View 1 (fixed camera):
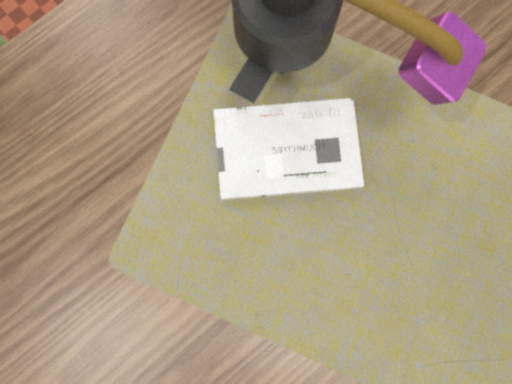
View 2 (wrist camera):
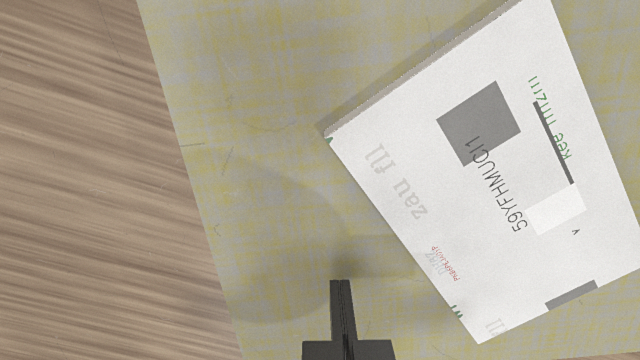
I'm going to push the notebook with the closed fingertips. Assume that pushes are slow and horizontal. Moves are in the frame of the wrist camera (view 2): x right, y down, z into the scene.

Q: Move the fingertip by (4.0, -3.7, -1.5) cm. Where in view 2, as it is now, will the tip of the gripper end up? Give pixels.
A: (437, 216)

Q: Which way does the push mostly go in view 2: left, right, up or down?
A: right

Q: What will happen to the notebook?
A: It slides, and turns clockwise by about 10° (seen from above).

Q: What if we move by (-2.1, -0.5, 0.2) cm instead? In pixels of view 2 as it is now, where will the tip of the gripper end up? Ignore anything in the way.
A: (293, 280)
